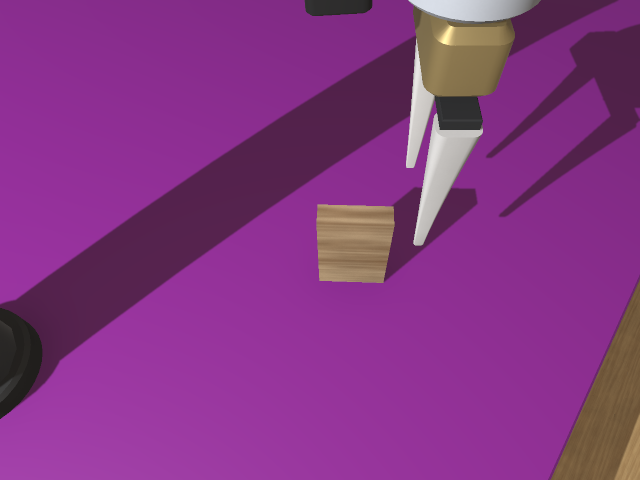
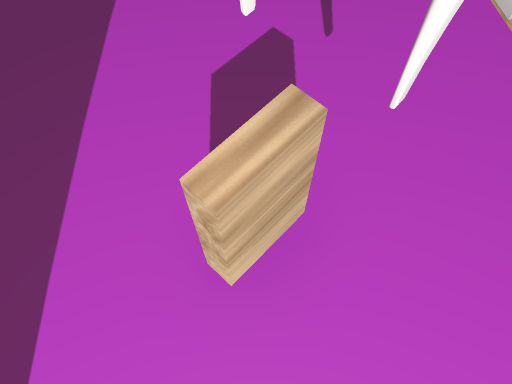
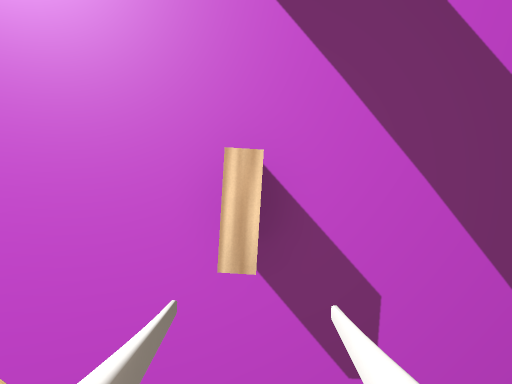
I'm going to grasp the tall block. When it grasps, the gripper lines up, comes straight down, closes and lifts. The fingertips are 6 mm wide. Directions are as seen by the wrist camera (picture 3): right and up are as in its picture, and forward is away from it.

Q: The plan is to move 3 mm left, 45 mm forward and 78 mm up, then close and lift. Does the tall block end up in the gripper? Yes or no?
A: No

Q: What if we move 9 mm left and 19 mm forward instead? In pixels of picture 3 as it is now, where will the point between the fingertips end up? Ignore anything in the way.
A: (235, 295)

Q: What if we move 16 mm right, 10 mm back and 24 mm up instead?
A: (296, 255)

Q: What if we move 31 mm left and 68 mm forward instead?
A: (203, 272)
